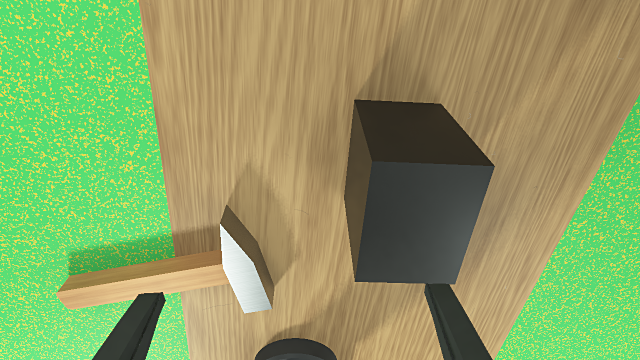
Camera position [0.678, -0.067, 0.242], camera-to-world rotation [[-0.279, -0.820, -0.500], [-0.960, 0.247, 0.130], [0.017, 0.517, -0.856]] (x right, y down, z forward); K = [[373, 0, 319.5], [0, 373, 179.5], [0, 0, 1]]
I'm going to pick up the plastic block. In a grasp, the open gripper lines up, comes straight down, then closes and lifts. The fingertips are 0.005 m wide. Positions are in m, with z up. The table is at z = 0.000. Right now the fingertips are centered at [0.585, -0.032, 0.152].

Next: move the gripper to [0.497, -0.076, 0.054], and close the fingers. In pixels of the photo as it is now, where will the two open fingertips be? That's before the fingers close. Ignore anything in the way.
[336, 255] and [470, 251]

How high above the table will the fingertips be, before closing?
0.054 m

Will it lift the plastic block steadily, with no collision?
No.
